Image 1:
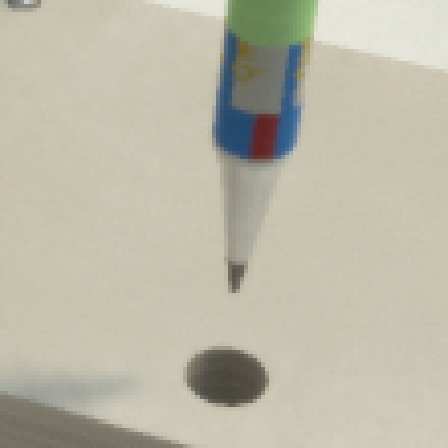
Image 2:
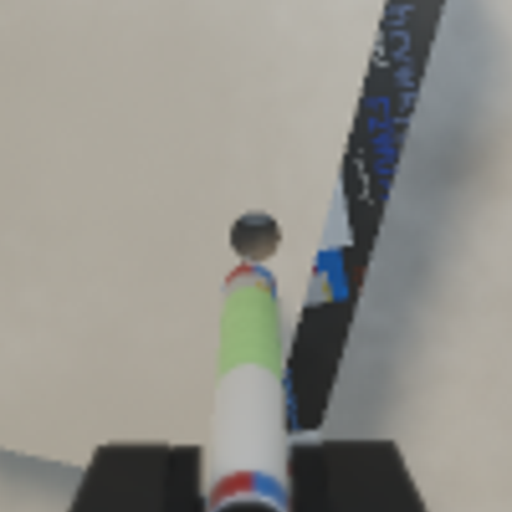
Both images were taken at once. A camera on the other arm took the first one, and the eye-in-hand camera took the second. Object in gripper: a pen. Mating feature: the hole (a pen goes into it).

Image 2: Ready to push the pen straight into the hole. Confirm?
Not yet. Shift the pen 0.7 mm right. Then guide it straight in.
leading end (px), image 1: (233, 291)
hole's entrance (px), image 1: (226, 376)
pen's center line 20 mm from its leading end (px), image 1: (257, 118)
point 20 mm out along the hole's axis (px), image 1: (249, 215)
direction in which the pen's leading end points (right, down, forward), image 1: [-0.02, 0.74, 0.67]
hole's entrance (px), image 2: (255, 236)
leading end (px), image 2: (250, 255)
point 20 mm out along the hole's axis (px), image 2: (255, 270)
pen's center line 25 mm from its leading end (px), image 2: (250, 303)
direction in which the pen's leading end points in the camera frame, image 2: [0.00, -0.43, 0.90]
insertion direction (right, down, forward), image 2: [0.00, -0.42, 0.91]
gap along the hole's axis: 10.3 mm
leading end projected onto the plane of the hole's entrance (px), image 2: (251, 239)
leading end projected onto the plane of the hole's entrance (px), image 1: (222, 371)
